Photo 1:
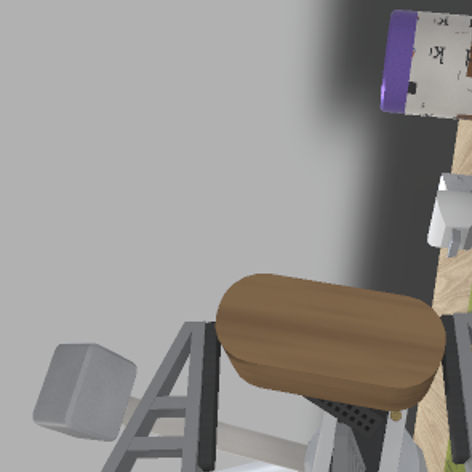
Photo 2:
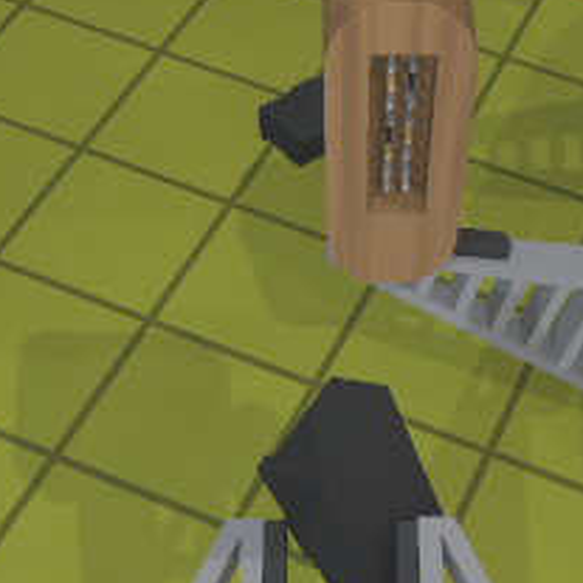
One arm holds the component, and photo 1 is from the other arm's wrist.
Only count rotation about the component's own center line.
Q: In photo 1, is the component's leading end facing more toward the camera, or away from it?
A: Toward
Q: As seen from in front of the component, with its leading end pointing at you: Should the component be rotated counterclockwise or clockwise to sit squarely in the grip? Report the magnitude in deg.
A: Counterclockwise, 24°
